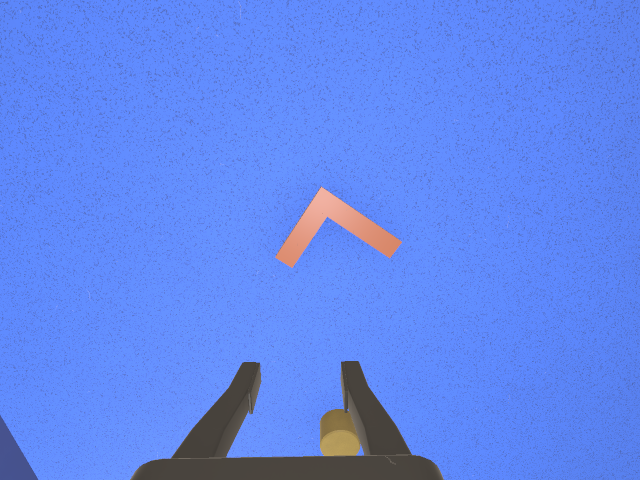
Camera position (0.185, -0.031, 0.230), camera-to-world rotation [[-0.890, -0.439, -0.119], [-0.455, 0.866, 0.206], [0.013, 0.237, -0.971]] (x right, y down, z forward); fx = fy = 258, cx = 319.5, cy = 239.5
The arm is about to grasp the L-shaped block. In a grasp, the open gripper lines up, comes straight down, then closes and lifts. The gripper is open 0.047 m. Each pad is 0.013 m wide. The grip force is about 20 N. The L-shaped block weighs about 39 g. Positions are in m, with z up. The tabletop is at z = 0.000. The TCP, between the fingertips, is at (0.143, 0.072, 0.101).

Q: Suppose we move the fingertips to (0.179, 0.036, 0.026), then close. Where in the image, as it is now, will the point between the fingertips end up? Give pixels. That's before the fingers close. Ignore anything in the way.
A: (286, 255)

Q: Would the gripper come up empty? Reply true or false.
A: true
